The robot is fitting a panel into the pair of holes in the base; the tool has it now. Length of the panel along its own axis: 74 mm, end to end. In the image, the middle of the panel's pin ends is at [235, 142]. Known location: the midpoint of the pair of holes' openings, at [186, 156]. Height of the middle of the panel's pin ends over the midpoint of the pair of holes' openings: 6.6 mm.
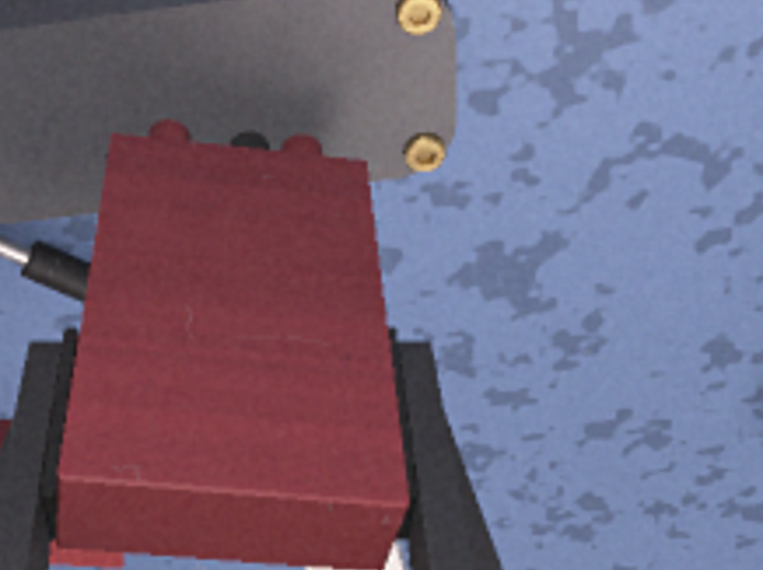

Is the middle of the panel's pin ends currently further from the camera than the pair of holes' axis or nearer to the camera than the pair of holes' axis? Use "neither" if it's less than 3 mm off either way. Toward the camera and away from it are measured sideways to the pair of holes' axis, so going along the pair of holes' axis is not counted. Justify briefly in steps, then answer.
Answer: Tip at [235, 142], pair of holes at [186, 156]
Gap along the axis ≈ 6.6 mm
Pushed straight in, it lands at [236, 118]
Its miss has a component of 39.9 px nearer to the camera
Scale that way ≈ 5.05 px/mm
Offset = 39.9 / 5.05 = 7.9 mm
Answer: Nearer
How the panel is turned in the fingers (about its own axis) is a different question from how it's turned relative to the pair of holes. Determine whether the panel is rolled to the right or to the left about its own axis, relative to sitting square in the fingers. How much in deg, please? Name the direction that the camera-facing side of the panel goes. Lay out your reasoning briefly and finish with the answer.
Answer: Across its tip, its midline runs from [148, 133] to [321, 151]
Square in the fingers, that would run from [148, 142] to [322, 142]
So it's rolled about 7° to the right
Answer: Right, 7 deg
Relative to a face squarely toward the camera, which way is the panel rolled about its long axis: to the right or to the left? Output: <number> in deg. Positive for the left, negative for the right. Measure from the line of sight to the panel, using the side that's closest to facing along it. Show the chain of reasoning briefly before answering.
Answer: Across its tip, its midline runs from [148, 133] to [321, 151]
Square to the camera, that would run from [148, 140] to [322, 144]
So it's rolled about 6° to the right
Answer: -6
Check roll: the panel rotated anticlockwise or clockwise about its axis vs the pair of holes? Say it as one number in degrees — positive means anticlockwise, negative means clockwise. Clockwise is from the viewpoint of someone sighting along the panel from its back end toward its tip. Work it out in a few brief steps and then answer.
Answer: Across its tip, its midline runs from [148, 133] to [321, 151]
Matched to the pair of holes, that would run from [150, 152] to [322, 132]
So it's rolled about 16° clockwise
Answer: -16
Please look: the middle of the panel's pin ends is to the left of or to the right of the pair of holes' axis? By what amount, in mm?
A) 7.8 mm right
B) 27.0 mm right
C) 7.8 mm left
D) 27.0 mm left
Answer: A
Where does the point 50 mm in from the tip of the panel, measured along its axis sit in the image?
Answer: [231, 373]
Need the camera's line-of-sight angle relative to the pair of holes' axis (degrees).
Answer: 36 deg
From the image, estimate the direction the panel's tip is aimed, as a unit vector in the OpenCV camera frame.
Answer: [0.01, -0.70, 0.71]
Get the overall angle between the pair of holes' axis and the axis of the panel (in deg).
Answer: 0 deg
